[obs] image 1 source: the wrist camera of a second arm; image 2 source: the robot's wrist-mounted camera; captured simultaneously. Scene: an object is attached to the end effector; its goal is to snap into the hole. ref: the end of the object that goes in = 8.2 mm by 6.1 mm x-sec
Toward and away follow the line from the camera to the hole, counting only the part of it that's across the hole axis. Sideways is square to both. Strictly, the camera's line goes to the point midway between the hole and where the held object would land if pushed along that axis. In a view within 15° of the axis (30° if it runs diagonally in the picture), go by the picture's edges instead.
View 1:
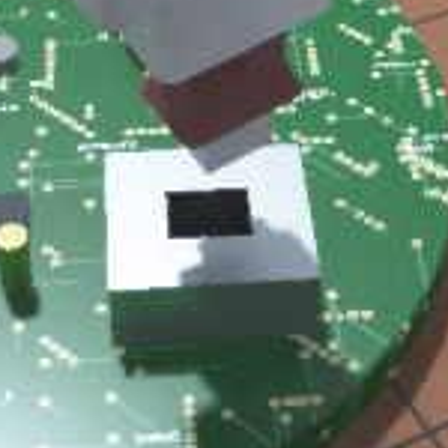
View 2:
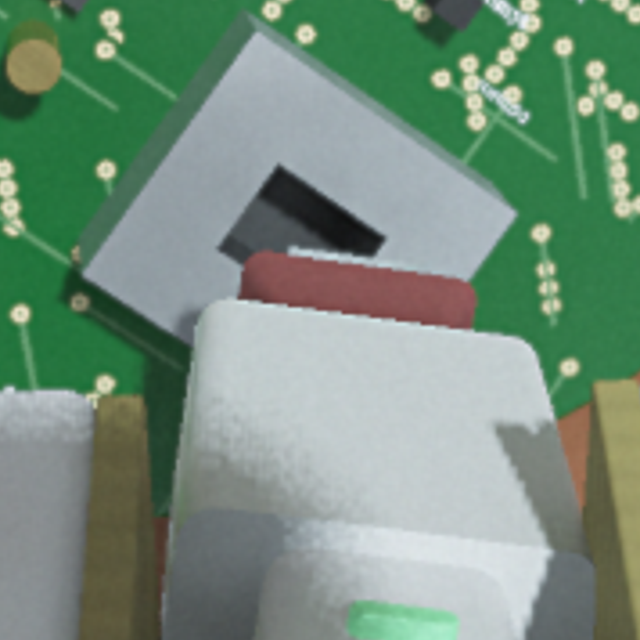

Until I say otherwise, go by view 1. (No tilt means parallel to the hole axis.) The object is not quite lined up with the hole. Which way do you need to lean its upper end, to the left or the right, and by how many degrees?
To the right, 3°
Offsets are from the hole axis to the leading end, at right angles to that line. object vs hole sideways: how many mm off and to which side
1.6 mm, right
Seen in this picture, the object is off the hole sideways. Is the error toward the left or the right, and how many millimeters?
Toward the right, 1.6 mm
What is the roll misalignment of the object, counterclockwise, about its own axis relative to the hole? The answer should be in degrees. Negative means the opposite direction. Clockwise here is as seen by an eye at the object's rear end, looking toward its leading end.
+28
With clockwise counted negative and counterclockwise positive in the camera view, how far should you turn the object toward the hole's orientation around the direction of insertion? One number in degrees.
-28°
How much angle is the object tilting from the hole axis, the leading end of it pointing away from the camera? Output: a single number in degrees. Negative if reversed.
+7
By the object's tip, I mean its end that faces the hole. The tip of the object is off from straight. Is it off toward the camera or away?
away
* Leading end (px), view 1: (225, 141)
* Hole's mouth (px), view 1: (208, 213)
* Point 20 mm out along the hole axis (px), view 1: (210, 76)
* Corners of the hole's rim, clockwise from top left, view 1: (164, 191), (248, 187), (254, 235), (167, 239)
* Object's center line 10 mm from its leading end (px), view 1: (221, 77)
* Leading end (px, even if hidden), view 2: (345, 299)
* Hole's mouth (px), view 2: (302, 243)
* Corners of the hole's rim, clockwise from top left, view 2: (278, 162), (388, 238), (326, 323), (215, 249)
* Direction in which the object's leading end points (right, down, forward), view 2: [-0.05, -0.25, 0.97]
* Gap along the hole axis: 10.7 mm
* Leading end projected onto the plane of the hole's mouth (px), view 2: (323, 254)
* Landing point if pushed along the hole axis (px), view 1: (223, 210)
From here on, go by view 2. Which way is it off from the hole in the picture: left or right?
Right
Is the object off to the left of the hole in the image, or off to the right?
It's off to the right.
